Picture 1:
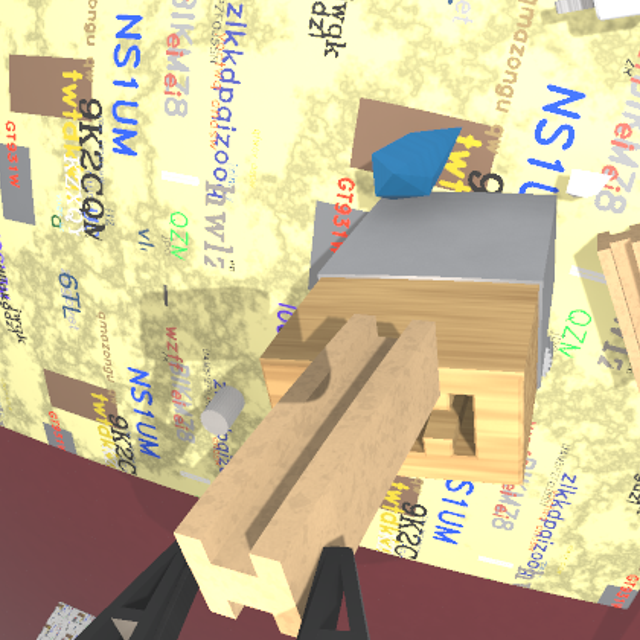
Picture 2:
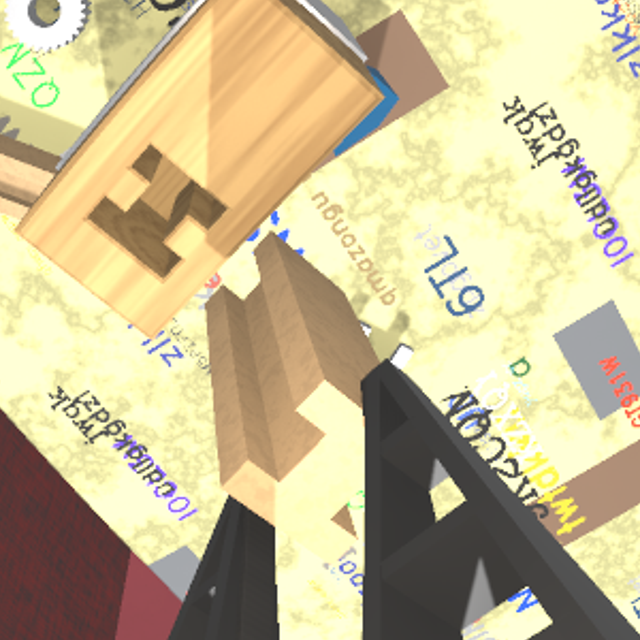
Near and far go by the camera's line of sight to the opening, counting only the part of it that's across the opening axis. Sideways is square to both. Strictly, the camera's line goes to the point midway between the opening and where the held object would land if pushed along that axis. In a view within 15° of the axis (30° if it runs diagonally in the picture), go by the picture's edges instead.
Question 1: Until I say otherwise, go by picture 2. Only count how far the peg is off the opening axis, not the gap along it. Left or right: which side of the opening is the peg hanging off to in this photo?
right
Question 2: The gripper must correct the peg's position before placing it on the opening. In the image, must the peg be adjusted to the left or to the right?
To the left
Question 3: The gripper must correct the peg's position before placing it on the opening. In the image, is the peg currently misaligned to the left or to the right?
To the right
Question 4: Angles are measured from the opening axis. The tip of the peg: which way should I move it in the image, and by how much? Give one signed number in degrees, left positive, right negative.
-4°
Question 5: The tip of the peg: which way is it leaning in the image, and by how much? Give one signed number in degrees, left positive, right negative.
4°
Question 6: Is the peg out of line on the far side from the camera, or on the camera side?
On the far side from the camera, 12.9 mm.
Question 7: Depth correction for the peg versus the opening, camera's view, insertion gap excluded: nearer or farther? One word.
nearer
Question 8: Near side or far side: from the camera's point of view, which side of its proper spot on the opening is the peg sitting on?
Far side
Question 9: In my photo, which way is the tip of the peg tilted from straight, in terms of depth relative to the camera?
Away from the camera
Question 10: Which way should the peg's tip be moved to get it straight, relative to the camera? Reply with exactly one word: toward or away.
toward
